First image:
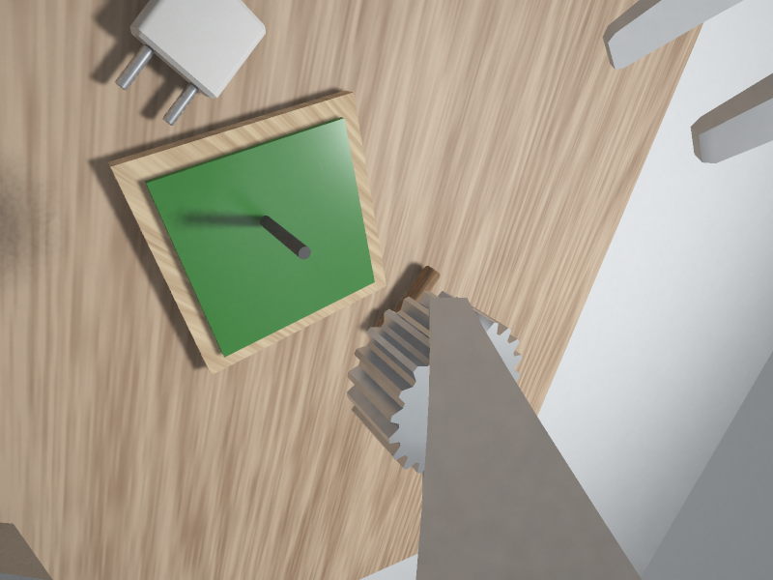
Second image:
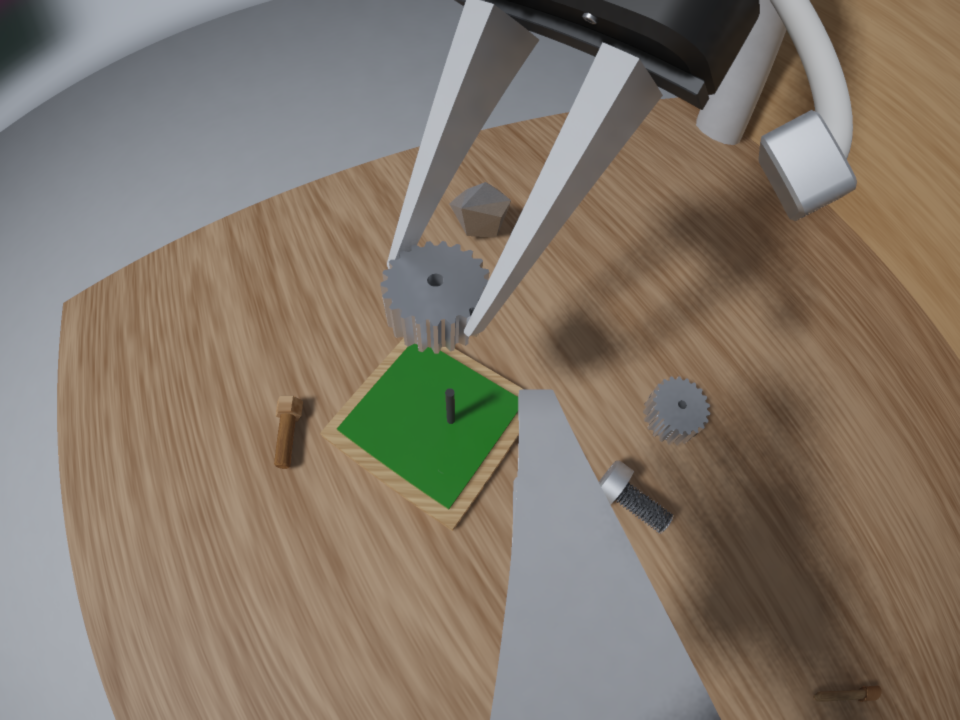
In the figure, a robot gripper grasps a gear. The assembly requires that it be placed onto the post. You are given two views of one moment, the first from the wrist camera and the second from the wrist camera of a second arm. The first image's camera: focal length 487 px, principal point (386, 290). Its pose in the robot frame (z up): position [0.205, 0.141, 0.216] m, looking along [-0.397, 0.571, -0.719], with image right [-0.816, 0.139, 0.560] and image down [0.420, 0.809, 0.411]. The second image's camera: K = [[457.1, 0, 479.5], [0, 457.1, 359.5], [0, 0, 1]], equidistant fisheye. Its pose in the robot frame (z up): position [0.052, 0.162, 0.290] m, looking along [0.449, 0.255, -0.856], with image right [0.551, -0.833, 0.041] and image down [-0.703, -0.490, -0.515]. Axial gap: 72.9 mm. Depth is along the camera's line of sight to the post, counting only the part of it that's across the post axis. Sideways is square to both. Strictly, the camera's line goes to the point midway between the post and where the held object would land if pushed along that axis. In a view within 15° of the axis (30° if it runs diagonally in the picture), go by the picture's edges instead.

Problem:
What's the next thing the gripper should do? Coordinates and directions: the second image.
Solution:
Shift the gear 4.7 mm right and 5.2 mm closer to the camera. Then push it straight on.
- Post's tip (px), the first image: (304, 253)
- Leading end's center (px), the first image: (414, 361)
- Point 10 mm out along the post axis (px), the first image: (316, 262)
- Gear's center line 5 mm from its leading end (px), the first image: (424, 370)
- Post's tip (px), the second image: (449, 392)
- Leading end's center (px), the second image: (436, 309)
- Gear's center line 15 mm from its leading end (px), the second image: (435, 288)
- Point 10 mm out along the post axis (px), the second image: (449, 384)
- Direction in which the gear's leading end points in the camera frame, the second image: [-0.06, 0.50, 0.86]
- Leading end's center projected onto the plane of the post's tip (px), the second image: (441, 384)
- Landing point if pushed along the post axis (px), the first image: (306, 268)
